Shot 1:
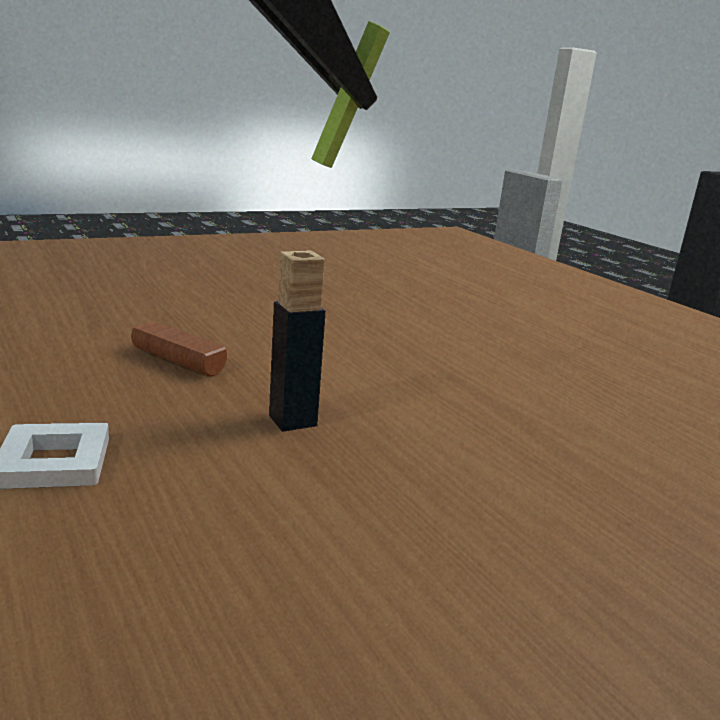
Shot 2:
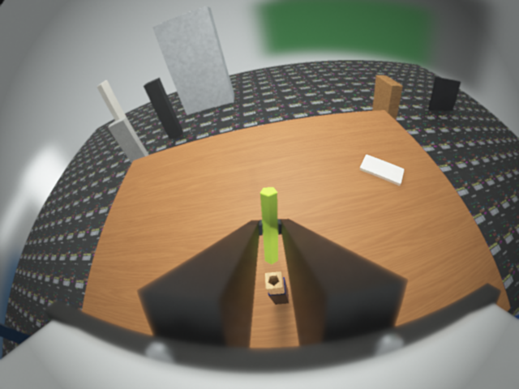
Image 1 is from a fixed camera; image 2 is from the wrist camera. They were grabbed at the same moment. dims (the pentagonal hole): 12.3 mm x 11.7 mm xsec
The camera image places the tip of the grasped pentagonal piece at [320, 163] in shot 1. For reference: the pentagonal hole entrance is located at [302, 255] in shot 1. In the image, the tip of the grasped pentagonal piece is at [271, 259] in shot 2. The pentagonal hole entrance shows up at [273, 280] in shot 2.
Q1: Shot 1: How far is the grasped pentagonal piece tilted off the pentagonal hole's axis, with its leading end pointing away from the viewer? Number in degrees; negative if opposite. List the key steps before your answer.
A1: If it were straight, the grasped pentagonal piece would be seen about 83° from end-on
It's seen about 85° from end-on
Its back end leans 85 - 83 = 2° away from the viewer, so its leading end points toward the viewer
So: -2
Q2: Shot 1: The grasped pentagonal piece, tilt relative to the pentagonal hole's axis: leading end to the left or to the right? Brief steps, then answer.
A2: Leading end at [320, 163]
50 mm back along its center line: [364, 61]
If it were straight, that would be at [328, 50]
The difference has a component of 36.7 px to the right
At about 2.19 px/mm, that's 36.7 / 2.19 = 16.8 mm
Its back end leans asin(16.8 / 50) = 20° that way, so its leading end points to the left
So: Left
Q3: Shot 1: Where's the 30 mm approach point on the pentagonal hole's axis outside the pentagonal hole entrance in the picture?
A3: [305, 195]
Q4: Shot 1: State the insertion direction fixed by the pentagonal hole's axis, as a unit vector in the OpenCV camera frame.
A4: [-0.09, 0.93, 0.37]
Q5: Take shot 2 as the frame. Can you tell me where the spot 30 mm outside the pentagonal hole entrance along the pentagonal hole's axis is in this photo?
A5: [269, 271]
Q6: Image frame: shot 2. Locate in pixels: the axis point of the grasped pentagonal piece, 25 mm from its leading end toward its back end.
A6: [270, 238]
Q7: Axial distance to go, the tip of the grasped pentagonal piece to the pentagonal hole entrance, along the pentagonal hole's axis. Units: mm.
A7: 46.0 mm
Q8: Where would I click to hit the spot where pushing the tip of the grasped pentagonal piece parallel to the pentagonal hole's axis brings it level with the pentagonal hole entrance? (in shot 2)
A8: [277, 275]
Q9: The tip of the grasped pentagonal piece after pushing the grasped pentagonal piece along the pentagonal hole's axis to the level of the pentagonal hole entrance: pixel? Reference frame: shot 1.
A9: [314, 256]
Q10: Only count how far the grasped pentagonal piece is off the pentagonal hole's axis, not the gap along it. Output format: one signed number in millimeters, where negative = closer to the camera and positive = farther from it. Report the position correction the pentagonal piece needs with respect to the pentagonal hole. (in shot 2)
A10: -3.3
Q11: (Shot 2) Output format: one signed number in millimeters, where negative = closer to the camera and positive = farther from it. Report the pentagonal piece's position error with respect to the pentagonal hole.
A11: 3.3
